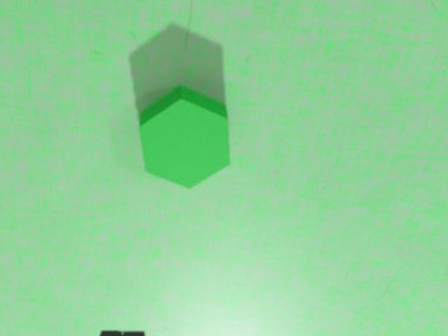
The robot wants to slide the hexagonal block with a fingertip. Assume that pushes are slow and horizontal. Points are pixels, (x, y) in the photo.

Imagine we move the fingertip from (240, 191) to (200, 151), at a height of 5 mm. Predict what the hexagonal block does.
It slides along with almost no turn.
